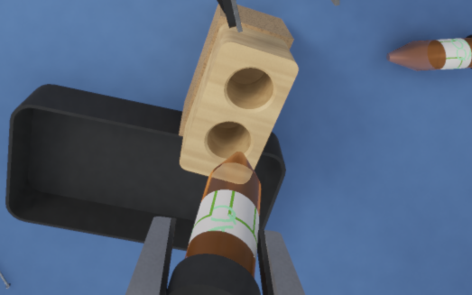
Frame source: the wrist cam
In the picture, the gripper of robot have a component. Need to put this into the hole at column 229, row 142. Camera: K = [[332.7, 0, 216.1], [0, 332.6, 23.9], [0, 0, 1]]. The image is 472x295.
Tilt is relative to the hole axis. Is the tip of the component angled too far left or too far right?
Too far right

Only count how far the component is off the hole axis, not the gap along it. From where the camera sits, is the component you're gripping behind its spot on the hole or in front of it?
In front

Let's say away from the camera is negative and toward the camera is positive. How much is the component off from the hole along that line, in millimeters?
+18 mm

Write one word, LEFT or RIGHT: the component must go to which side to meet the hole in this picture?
LEFT

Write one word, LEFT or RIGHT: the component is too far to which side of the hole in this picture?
RIGHT

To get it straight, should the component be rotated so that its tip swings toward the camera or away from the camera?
Toward the camera

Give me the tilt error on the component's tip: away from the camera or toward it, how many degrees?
Away from the camera, 5°

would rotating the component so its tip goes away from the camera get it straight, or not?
no
